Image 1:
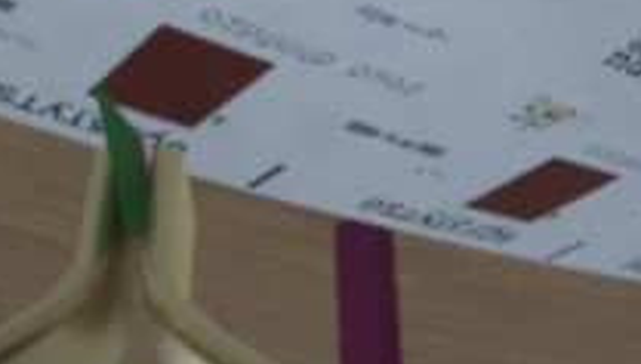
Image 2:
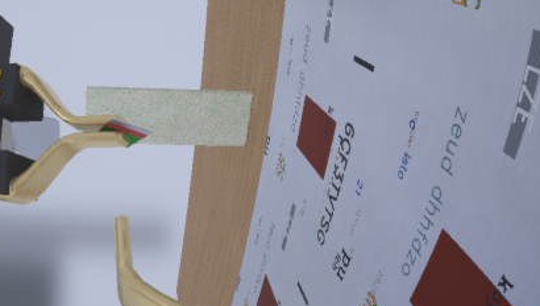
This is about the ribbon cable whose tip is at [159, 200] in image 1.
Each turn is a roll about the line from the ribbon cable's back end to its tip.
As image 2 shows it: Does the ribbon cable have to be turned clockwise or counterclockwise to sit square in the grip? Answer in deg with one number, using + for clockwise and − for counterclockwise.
-14
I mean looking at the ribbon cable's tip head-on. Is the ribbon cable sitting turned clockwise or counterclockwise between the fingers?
clockwise
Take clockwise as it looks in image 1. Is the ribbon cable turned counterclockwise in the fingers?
yes
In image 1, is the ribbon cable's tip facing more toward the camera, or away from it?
away
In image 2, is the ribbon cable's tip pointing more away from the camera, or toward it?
toward
